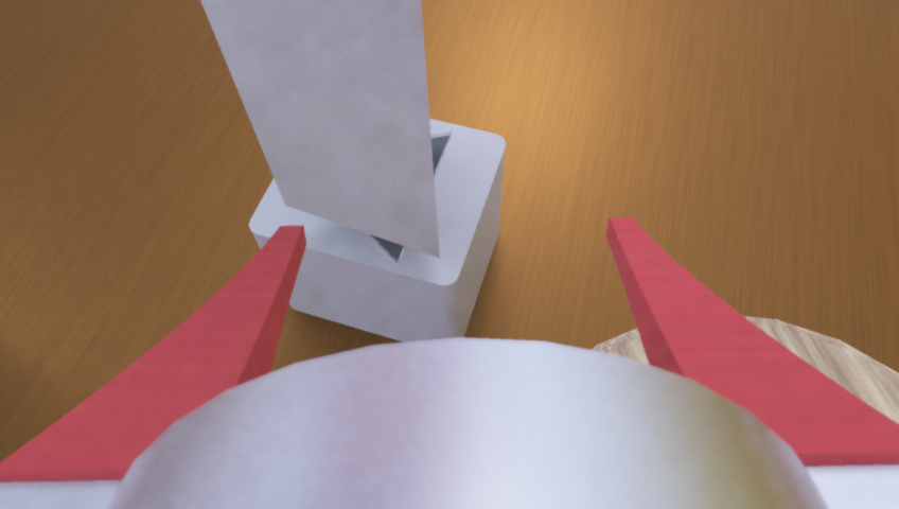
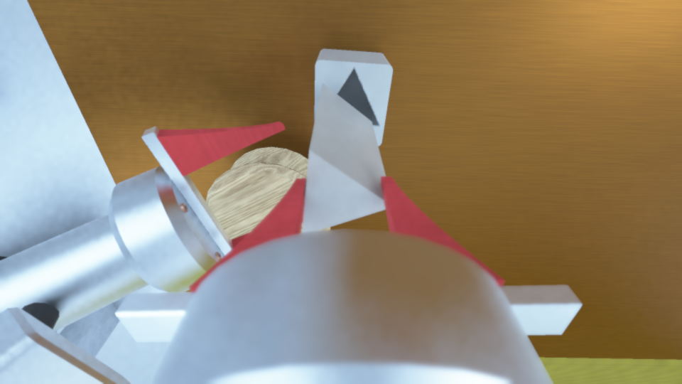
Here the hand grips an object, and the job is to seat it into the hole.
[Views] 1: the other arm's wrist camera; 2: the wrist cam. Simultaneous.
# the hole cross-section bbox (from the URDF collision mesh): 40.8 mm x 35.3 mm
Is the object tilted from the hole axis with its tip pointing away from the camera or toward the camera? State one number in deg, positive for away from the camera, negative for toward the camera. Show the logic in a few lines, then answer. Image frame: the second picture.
If it were straight, the object would be seen about 20° from end-on
It's seen about 20° from end-on
Its tail end leans 20 - 20 = 0°
Answer: 0
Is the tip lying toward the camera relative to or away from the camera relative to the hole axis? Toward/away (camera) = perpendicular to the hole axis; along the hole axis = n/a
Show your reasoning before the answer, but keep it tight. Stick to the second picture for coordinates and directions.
The second picture: tip at (336, 116), hole at (350, 106)
The first picture: tip at (381, 193), hole at (381, 181)
Let g be the gap along the axis, d the offset away from the second picture's camera, and s the offset to the right in the second picture
s ≈ -9.2 mm
In the second picture it looks 5.4 mm out along the axis: 0.31 g + 0.95 d + 0.07 s = 5.4
In the first picture it looks -2.7 mm out along the axis: 0.61 g - 0.33 d + 0.72 s = -2.7
Solving: g = 8.4 mm, d = 3.6 mm
Answer: away
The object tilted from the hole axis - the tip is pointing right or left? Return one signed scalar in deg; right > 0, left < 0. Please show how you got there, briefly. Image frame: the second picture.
Tip at (336, 116)
50 mm back along its center line: (336, 151)
If it were straight, that would be at (335, 152)
The difference has a component of 0.7 px right
At about 2.01 px/mm, that's 0.7 / 2.01 = 0.3 mm
Its tail end leans asin(0.3 / 50) = 0° that way
Answer: 0
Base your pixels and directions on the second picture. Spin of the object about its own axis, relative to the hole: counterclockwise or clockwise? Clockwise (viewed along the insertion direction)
counterclockwise
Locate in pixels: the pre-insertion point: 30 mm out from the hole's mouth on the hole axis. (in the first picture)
(366, 98)
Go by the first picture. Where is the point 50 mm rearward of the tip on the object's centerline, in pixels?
(348, 21)
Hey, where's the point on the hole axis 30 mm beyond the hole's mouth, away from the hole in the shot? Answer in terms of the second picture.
(352, 123)
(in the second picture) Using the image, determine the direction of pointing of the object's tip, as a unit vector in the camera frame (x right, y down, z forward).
[0.00, -0.56, 0.83]
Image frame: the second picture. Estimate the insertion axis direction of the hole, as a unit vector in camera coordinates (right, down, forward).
[0.00, -0.56, 0.83]
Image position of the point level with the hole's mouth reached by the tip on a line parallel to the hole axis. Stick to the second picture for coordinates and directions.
(337, 112)
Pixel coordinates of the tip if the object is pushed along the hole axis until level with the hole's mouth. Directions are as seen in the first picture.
(385, 213)
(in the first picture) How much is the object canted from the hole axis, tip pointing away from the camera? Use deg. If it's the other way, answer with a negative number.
0
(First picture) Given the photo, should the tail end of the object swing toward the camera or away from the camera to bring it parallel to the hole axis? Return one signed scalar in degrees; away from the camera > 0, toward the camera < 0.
0
